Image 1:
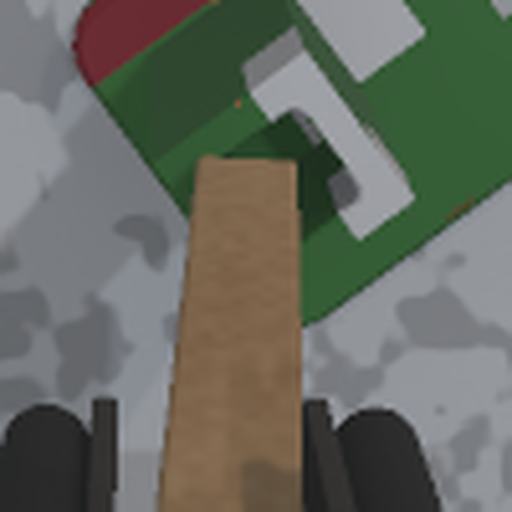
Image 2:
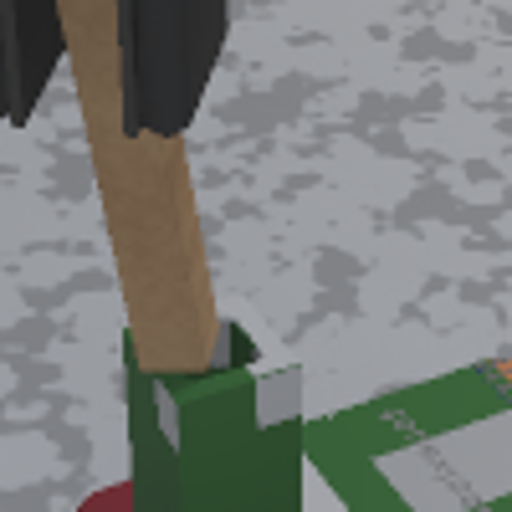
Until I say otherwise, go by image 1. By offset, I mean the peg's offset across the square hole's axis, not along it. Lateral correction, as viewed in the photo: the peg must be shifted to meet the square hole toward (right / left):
Right
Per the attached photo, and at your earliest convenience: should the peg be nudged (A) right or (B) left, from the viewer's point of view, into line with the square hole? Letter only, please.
A
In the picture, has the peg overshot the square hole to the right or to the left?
It has overshot to the left.
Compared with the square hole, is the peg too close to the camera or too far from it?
Too far
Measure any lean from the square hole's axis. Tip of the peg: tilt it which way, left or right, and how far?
7° to the left
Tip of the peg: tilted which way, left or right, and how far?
7° to the right
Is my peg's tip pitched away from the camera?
No.
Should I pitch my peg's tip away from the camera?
Yes.
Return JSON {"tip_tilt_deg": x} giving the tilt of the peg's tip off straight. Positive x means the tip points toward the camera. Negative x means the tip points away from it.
{"tip_tilt_deg": 4}
